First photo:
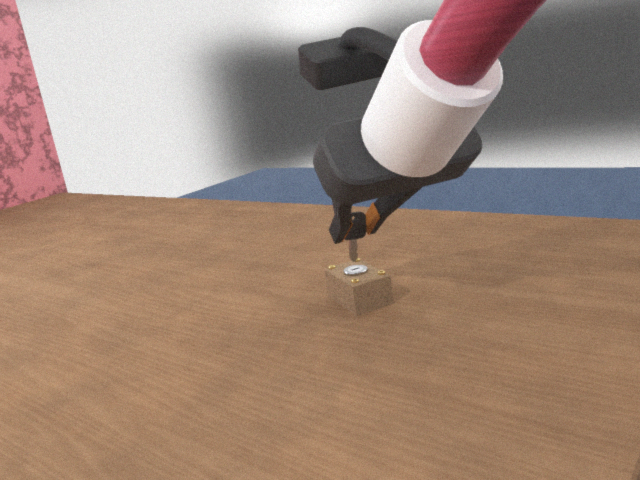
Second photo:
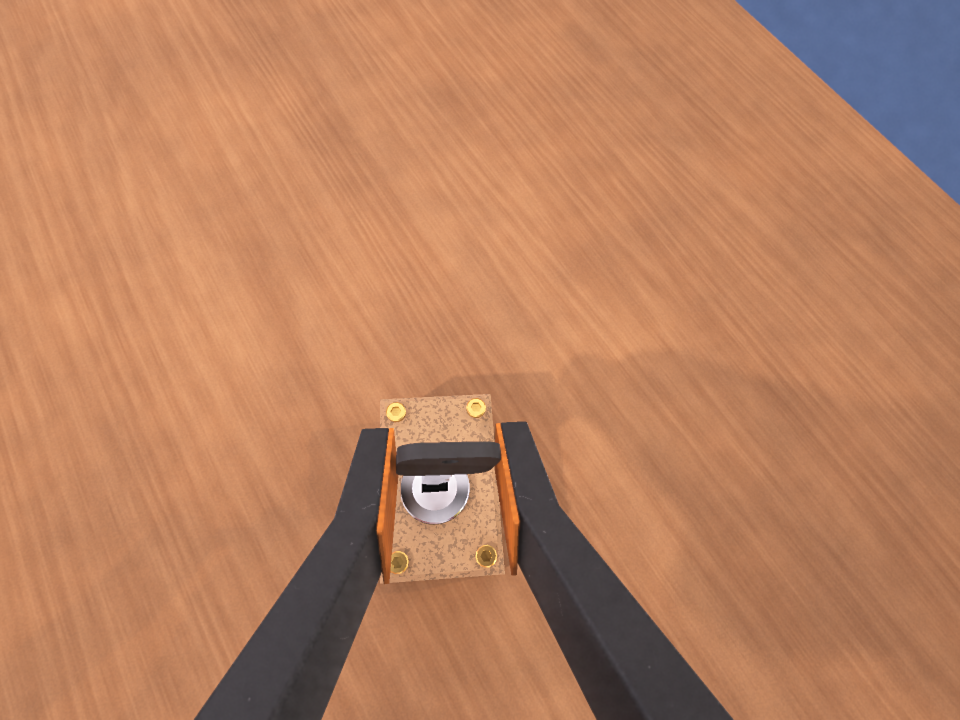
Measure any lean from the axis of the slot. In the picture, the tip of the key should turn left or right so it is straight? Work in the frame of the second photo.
right

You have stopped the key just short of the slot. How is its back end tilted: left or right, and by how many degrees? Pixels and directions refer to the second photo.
Right, 7°

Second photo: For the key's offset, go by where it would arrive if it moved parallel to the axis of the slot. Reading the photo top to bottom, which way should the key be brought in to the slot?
Toward the bottom

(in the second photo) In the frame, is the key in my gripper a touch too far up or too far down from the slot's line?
up

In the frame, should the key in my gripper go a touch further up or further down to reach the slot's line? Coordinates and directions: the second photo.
down
